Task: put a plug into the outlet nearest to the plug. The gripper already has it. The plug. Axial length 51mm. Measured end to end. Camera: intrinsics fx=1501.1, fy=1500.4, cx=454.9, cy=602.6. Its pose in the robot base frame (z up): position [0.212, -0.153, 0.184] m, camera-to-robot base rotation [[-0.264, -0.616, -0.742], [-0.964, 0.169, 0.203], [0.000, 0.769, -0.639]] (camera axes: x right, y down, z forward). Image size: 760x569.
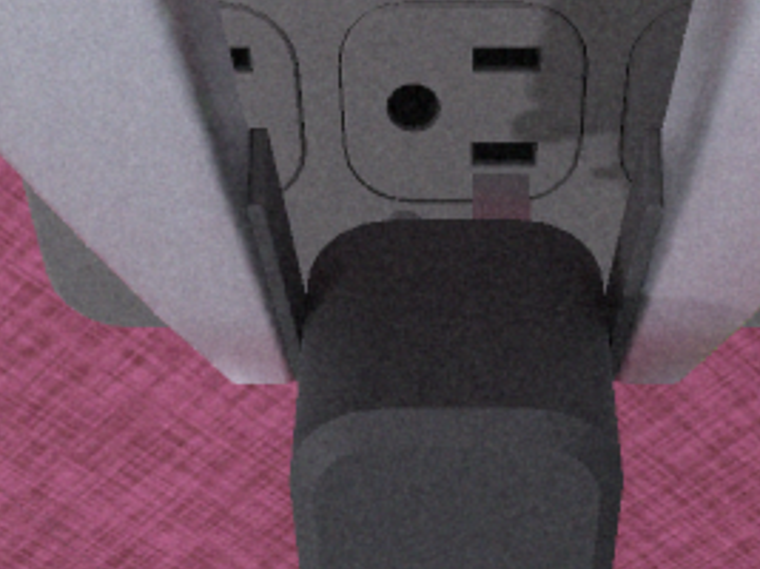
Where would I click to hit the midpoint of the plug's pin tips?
(454, 224)
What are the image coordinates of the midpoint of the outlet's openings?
(462, 108)
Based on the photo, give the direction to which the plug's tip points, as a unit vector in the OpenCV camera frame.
[0.00, -0.77, 0.64]
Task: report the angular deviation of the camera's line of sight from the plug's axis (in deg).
36°
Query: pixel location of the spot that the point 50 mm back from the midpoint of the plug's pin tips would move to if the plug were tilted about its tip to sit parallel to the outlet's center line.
(454, 546)
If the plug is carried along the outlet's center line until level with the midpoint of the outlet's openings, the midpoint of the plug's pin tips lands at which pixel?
(454, 147)
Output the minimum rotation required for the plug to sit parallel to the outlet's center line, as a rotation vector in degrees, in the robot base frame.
[0, 0, 0]
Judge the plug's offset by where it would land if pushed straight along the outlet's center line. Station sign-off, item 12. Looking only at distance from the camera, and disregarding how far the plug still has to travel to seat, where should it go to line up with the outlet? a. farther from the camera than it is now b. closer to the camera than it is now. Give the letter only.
b
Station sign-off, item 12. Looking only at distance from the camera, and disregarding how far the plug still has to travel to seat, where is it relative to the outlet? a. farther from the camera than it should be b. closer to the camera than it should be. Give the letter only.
a
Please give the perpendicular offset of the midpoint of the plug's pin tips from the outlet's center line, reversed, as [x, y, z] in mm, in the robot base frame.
[5.0, -2.4, 0.0]
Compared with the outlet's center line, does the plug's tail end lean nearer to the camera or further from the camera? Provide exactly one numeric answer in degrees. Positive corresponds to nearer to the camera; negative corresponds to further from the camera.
0
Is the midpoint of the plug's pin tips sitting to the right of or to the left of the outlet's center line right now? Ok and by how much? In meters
Left, 0.0010 m
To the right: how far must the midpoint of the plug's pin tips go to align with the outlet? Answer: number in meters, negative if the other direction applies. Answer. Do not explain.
0.0010
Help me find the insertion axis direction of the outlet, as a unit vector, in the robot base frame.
[0.00, 0.00, -1.00]
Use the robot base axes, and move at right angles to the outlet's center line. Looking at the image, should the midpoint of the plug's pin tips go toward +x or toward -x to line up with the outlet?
+x
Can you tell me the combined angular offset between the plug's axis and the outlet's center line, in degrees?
0°
